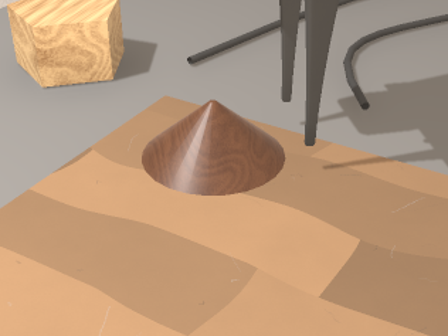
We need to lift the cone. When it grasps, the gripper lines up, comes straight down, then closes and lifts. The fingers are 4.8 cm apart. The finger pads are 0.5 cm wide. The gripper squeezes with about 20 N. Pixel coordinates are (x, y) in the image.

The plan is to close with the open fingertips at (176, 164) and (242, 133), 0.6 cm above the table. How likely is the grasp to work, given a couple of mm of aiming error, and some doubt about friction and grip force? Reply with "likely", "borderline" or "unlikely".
unlikely
